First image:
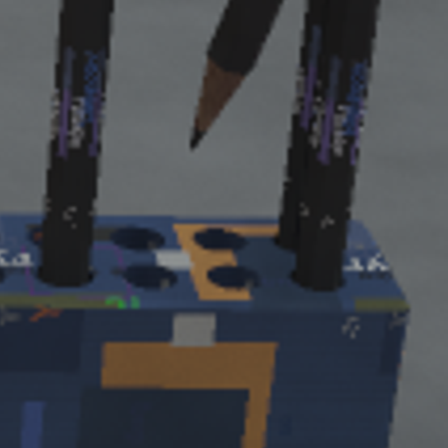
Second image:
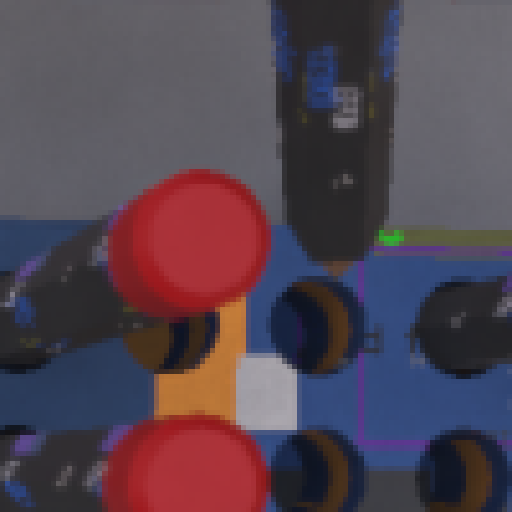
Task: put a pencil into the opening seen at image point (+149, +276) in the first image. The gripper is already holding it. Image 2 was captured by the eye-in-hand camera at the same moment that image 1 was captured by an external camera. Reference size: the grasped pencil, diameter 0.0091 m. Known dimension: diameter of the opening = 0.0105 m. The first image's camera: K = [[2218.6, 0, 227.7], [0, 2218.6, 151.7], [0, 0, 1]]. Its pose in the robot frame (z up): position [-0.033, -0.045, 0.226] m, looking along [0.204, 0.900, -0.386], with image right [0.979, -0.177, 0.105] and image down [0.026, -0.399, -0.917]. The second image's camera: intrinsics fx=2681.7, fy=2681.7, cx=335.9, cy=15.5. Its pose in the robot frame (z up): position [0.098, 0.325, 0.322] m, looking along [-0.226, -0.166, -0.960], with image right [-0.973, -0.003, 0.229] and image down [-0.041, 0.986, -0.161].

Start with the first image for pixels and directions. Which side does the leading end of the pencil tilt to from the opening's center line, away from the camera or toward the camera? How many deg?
Away, 8°
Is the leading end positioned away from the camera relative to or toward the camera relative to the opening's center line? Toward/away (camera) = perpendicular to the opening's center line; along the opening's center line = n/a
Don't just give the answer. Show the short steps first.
The first image: leading end at (191, 148), opening at (149, 276)
The second image: leading end at (336, 274), opening at (318, 326)
Let g be the gap along the axis, d the offset away from the first image's camera, and s the offset to the right in the first image
s ≈ 5.1 mm
In the first image it looks 23.1 mm out along the axis: 0.9 g + 0.44 d = 23.1
In the second image it looks -4.4 mm across the axis (down is positive): 0.91 d - 0.41 s = -4.4
Solving: g = 26.9 mm, d = -2.5 mm
=> Toward
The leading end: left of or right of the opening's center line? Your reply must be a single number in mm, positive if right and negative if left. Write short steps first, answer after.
Leading end at (191, 148), opening at (149, 276)
Gap along the axis ≈ 26.9 mm
Pushed straight in, it lands at (177, 285)
Its miss has a component of 28.0 px right
Scale that way ≈ 5.53 px/mm
Offset = 28.0 / 5.53 = 5.1 mm
=> 5.1
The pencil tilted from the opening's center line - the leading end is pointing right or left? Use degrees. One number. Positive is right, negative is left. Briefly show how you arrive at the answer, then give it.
Leading end at (191, 148)
20 mm back along its center line: (232, 55)
If it were straight, that would be at (203, 41)
The difference has a component of 30.2 px right
At about 5.83 px/mm, that's 30.2 / 5.83 = 5.2 mm
Its tail end leans asin(5.2 / 20) = 15° that way, so its leading end points left
=> -15
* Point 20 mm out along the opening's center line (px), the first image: (160, 175)
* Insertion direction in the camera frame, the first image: [-0.10, 0.92, 0.39]
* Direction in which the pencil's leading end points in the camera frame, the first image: [-0.35, 0.79, 0.49]
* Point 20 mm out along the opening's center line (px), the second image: (364, 315)
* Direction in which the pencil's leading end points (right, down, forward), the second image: [0.00, 0.35, 0.94]
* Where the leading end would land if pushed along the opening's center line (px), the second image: (276, 292)
